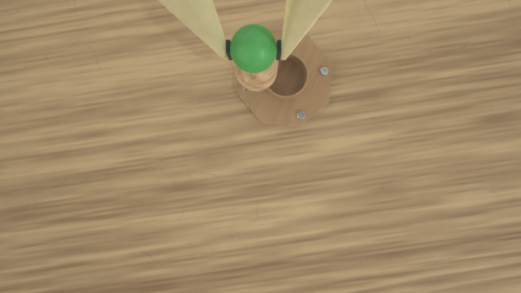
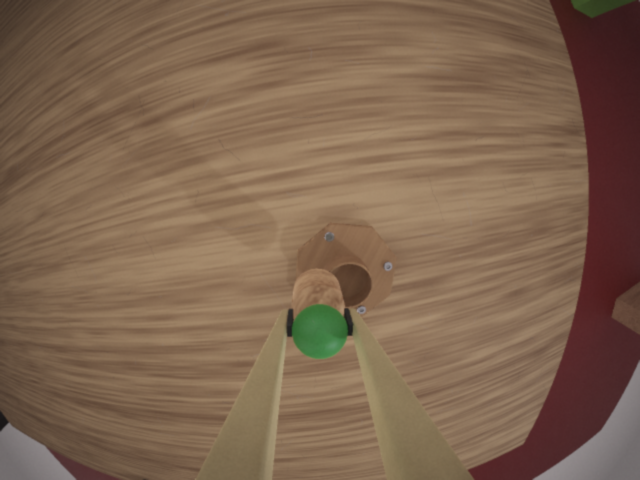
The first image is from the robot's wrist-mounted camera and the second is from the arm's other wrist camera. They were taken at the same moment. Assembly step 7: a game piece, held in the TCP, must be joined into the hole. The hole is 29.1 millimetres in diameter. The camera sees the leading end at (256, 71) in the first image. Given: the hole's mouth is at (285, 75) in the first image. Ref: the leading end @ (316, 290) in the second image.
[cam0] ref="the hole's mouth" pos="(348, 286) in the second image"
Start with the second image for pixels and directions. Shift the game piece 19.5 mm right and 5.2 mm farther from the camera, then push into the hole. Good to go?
Yes. It's already straight, so go ahead.
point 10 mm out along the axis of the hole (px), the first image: (286, 71)
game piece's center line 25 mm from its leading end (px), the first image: (255, 60)
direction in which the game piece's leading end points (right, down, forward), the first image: [0.02, 0.01, 1.00]
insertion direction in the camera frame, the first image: [0.02, 0.01, 1.00]
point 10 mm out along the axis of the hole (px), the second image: (351, 292)
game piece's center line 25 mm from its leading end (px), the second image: (318, 309)
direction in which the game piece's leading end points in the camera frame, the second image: [-0.03, -0.22, 0.98]
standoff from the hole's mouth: 7.4 mm
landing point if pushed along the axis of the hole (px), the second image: (316, 285)
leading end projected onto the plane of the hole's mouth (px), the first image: (256, 73)

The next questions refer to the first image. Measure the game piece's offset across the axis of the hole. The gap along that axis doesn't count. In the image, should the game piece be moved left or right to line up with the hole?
Right

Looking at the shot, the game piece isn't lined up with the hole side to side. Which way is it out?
Left

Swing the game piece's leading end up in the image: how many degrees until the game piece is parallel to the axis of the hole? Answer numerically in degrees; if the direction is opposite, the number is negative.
0
